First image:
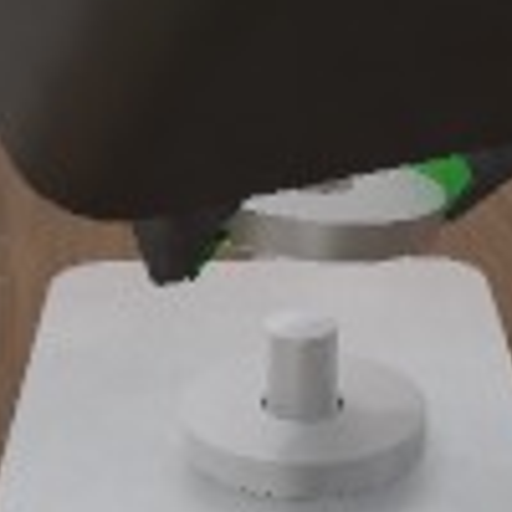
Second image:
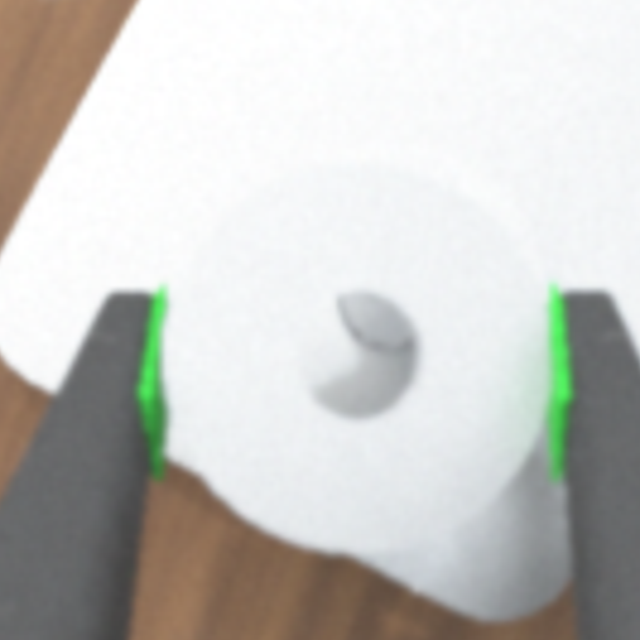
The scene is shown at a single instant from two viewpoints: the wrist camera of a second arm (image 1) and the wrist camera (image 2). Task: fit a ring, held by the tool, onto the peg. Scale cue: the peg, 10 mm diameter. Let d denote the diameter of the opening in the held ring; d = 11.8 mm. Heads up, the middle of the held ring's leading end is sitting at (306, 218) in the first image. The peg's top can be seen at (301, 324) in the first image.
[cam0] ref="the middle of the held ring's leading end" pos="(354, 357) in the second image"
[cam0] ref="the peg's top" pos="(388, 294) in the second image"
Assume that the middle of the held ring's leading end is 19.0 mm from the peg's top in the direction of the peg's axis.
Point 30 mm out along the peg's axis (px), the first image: (299, 122)
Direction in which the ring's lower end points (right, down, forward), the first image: [-0.08, 0.96, 0.27]
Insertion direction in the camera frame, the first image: [0.04, 0.94, 0.33]
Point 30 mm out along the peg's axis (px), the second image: (386, 273)
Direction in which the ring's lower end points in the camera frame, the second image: [-0.13, 0.01, 0.99]
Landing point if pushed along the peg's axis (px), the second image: (359, 362)
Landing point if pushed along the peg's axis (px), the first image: (307, 347)
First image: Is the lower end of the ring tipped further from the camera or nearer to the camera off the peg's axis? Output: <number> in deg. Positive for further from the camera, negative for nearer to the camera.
-4
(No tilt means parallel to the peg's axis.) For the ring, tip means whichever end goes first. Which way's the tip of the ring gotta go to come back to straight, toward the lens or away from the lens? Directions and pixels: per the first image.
Away
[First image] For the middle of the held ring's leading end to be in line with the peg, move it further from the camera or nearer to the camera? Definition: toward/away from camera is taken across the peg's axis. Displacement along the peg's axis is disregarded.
Further
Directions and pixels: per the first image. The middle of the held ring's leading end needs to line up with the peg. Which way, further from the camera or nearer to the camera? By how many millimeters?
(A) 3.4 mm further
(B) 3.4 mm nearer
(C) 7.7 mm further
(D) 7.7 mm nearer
C
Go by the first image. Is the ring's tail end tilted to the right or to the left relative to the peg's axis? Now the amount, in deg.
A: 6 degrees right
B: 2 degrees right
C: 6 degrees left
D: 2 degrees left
A
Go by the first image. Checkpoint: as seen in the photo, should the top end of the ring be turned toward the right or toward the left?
left
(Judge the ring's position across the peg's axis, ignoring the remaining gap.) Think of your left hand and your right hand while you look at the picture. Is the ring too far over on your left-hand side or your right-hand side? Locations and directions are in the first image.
It's too far over on the right-hand side.
